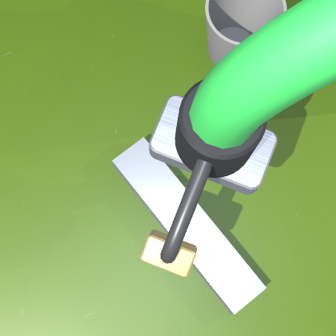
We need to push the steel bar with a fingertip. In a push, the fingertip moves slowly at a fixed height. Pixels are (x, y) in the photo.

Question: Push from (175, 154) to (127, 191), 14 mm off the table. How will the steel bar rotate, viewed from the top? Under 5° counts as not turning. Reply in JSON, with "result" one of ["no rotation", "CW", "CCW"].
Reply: {"result": "CCW"}

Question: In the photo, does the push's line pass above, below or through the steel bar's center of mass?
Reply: Above it

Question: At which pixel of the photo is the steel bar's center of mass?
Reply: (186, 224)

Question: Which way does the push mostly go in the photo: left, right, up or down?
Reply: left
